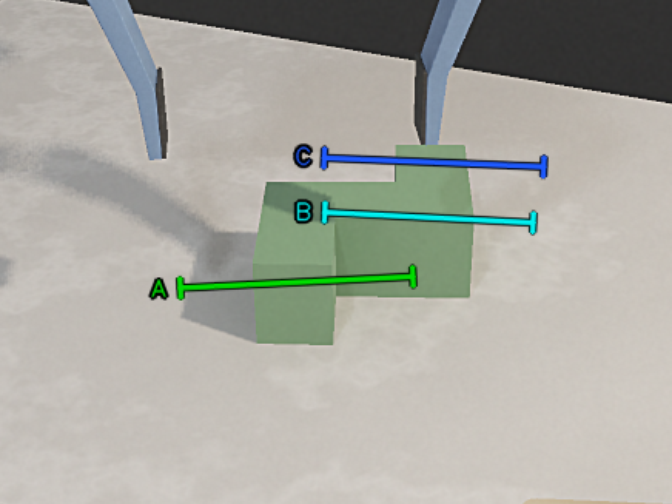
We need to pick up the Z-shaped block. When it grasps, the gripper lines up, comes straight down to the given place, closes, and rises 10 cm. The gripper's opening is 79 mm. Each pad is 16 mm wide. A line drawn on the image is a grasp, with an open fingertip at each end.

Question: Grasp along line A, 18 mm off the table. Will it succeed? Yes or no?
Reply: Yes
